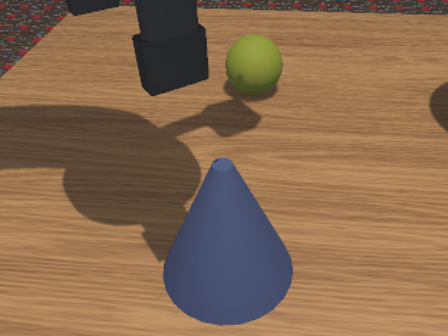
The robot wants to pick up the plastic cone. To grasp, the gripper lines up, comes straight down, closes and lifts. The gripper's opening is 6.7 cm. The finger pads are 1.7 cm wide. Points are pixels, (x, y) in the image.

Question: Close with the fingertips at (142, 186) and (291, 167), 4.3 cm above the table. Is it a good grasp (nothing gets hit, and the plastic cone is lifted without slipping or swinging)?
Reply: No.
